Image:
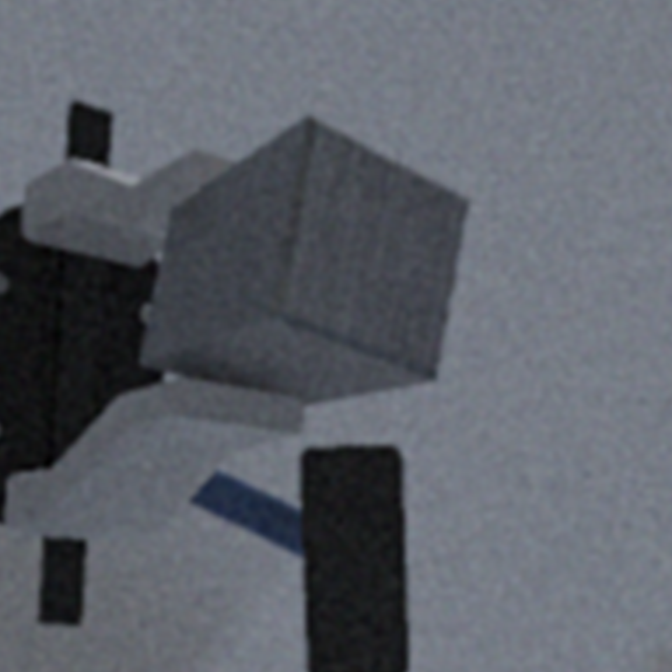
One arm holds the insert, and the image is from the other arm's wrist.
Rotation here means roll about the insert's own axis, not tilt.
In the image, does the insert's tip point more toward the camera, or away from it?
toward

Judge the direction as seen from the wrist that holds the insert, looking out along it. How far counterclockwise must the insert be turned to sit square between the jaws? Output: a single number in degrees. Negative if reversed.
-7.9

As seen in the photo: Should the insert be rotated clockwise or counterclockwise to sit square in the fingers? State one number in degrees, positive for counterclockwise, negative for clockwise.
+7.9
